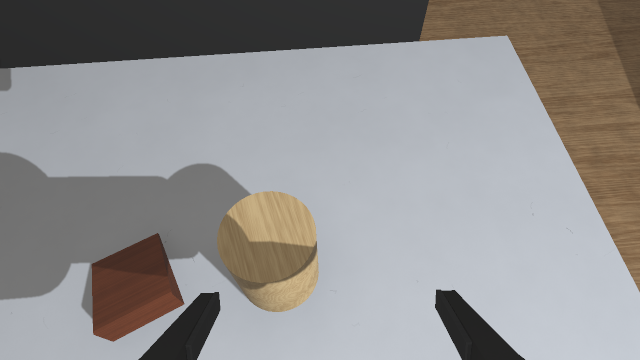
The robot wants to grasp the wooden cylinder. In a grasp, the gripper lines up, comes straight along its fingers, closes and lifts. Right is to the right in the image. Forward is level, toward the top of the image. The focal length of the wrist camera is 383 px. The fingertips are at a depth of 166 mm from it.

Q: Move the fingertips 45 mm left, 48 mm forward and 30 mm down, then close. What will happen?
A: It's held firmly, and lifts cleanly.

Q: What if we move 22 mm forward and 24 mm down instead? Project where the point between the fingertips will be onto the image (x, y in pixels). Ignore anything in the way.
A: (327, 268)

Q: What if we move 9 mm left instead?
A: (306, 299)
